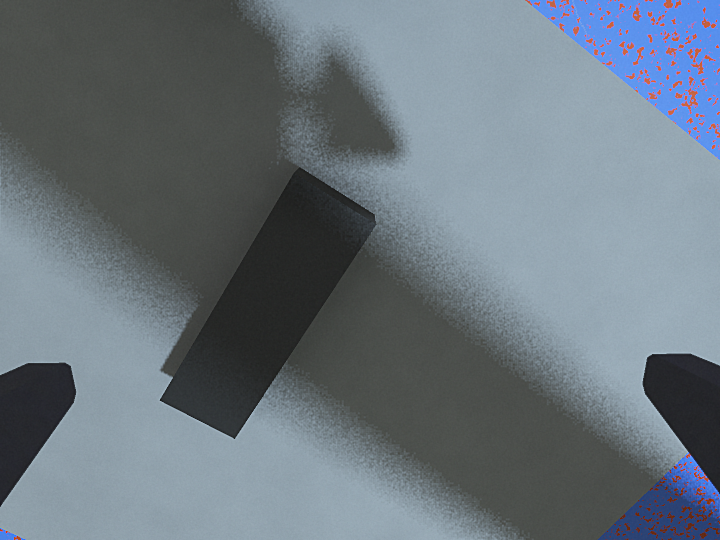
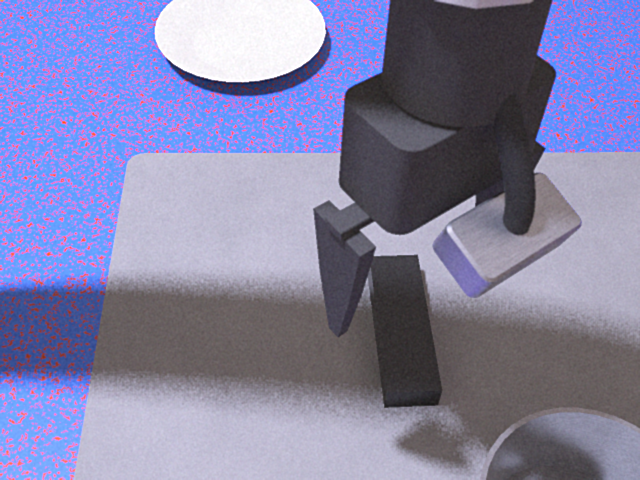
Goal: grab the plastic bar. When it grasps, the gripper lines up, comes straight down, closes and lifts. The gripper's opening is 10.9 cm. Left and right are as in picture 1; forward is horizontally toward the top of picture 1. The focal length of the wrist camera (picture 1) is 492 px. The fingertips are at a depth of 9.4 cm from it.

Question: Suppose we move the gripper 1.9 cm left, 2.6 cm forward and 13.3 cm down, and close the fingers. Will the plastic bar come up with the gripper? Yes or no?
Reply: No
